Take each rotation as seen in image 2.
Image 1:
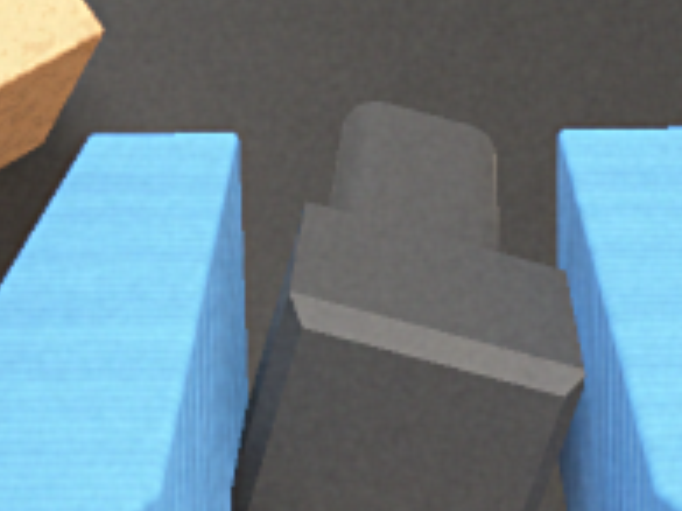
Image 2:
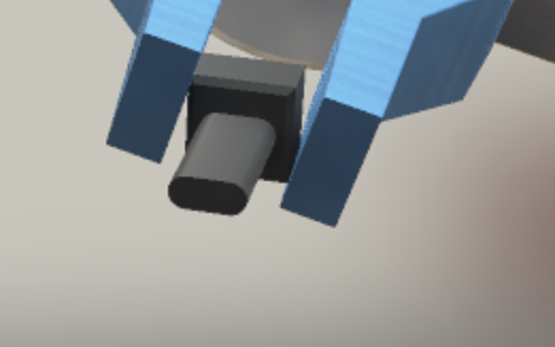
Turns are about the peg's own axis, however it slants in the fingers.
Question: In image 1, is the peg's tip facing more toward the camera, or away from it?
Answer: Away
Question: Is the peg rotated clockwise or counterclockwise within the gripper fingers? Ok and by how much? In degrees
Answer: 15.6 degrees counterclockwise
